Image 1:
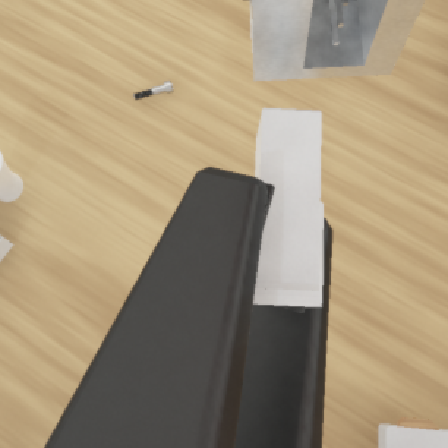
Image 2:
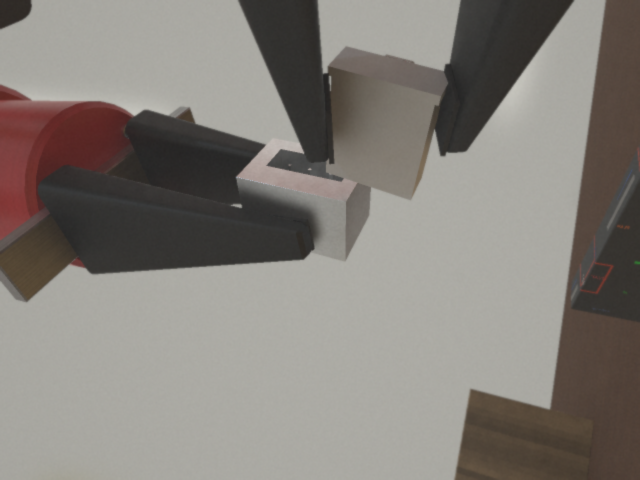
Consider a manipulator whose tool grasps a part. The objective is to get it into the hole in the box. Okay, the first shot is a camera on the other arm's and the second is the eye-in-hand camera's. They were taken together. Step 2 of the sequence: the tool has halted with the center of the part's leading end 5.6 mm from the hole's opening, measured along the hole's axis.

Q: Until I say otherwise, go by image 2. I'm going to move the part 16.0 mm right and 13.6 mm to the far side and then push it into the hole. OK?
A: No. That move goes the wrong way. Swing the part's rear end 4° left and 7° to the far side, pivoting on its leading end. Twist it 3° counterclockwise, as seen from its rear end. Move the part 16.0 mm left and 13.6 mm to the far side. Then guide it straight in.
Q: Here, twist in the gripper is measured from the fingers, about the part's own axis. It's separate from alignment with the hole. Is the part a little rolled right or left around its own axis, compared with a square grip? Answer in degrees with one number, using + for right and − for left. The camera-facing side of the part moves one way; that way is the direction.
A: -26
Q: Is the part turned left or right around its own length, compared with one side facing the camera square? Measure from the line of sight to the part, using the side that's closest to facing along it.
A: Left
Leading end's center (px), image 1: [285, 124]
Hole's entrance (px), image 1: [341, 35]
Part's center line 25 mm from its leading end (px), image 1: [281, 288]
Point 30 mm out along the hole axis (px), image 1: [365, 264]
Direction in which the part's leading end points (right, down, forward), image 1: [0.05, -0.97, 0.26]
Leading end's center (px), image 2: [373, 176]
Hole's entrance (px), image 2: [309, 164]
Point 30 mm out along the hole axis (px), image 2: [304, 51]
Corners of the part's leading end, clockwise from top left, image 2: [340, 152], [421, 178], [410, 201], [325, 173]
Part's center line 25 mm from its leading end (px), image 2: [388, 79]
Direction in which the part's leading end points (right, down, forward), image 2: [-0.03, 0.66, 0.75]
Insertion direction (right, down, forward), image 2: [0.03, 0.74, 0.67]
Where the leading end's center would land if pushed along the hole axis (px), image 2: [372, 195]
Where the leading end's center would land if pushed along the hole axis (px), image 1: [283, 91]
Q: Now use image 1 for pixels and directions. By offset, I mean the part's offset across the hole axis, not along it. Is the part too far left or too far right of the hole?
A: left
